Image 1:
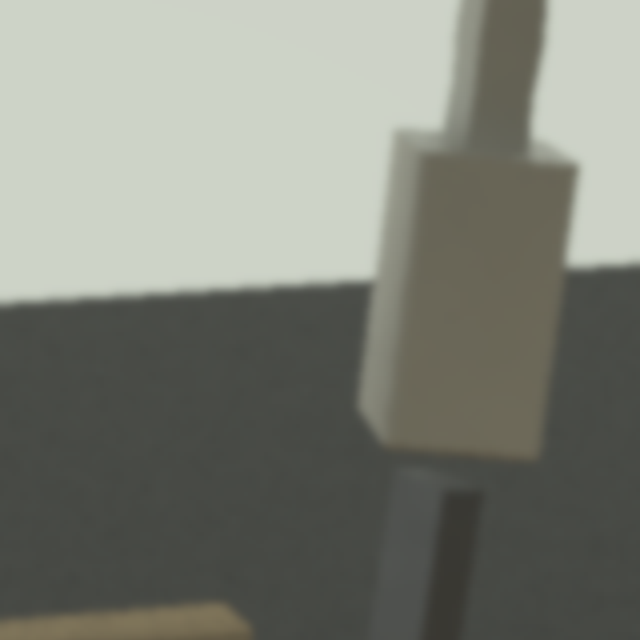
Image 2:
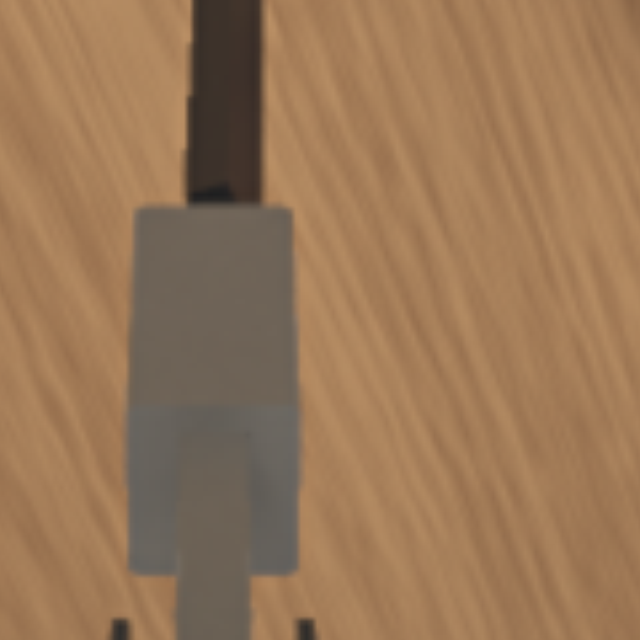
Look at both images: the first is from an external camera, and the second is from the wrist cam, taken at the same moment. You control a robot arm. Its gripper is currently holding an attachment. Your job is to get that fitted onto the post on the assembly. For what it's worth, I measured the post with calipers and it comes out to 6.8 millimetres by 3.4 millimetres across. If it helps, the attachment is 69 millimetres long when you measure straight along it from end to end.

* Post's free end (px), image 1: (439, 479)
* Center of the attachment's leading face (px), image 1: (446, 435)
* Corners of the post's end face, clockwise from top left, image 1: (394, 468), (434, 469), (484, 491), (443, 490)
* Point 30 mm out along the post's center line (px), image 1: (504, 51)
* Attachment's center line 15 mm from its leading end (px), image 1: (473, 226)
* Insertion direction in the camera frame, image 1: [-0.11, 0.95, 0.28]
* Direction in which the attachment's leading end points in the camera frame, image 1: [-0.09, 0.95, 0.29]
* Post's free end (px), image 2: (223, 224)
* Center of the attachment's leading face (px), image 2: (213, 285)
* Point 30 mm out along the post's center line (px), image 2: (214, 531)
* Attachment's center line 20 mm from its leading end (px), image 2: (213, 485)
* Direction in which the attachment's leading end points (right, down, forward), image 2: [0.00, -0.48, 0.88]
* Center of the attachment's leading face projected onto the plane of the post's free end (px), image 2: (214, 262)
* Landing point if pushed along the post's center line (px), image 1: (440, 470)
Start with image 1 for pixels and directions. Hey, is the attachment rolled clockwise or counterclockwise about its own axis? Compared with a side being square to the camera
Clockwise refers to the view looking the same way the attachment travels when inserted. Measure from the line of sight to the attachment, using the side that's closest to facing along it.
Counterclockwise
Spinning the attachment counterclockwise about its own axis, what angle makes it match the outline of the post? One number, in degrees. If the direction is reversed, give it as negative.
22
